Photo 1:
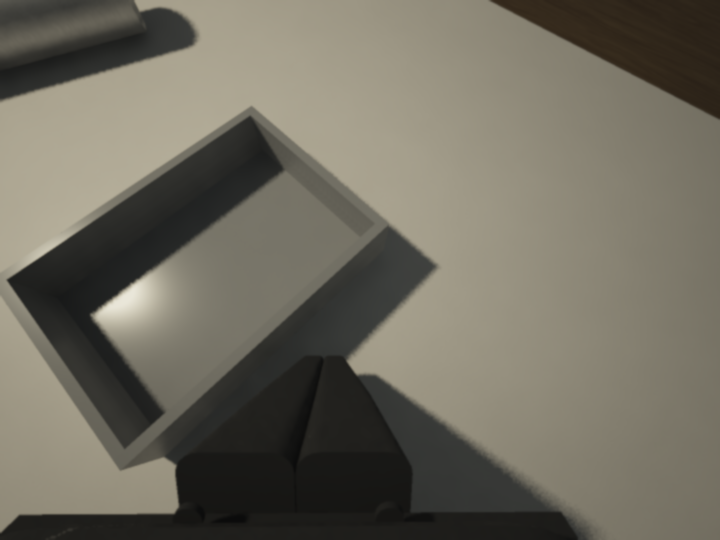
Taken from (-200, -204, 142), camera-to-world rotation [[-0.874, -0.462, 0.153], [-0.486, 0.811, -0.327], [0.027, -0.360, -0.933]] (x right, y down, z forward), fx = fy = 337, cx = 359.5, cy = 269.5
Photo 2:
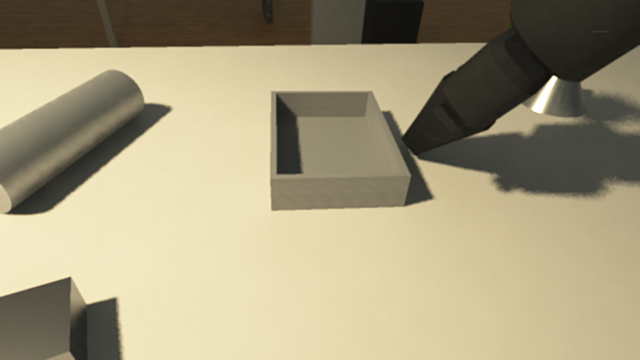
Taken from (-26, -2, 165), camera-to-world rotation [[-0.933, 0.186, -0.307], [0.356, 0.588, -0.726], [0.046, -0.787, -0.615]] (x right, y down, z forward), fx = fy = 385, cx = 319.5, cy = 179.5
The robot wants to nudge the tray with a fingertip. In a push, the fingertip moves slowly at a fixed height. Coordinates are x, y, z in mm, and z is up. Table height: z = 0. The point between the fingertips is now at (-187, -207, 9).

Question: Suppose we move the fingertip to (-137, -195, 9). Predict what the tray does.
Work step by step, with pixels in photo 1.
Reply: The push goes from (324, 375) to (200, 337).
In photo 1, it goes mostly left.
The center of mass is at (216, 267).
The push's line passes below the center of mass.
Pushing left, below the center of mass, turns it clockwise.
Answer: It slides, and turns clockwise by about 25° (seen from above).

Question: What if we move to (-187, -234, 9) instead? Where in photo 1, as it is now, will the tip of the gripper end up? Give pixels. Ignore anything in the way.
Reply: (359, 313)

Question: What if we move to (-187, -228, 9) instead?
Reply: (352, 326)

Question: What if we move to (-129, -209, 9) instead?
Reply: (204, 296)
